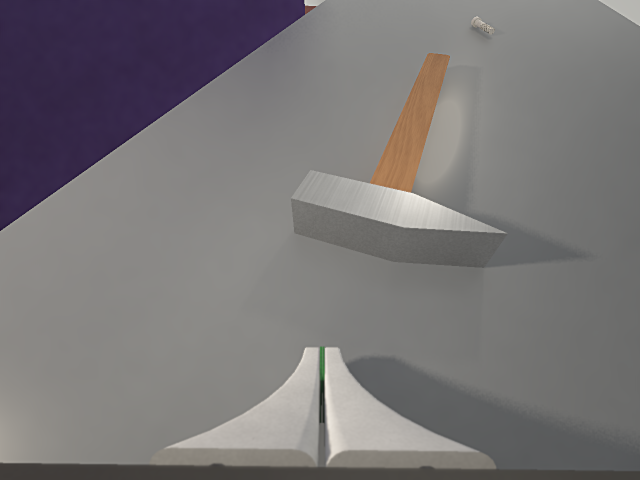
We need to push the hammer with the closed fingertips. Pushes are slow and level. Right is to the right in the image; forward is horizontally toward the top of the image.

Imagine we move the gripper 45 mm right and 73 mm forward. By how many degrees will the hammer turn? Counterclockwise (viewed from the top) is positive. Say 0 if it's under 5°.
17

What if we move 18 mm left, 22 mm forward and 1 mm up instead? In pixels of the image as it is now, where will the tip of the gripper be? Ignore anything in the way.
(279, 309)

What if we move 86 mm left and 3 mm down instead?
(99, 367)
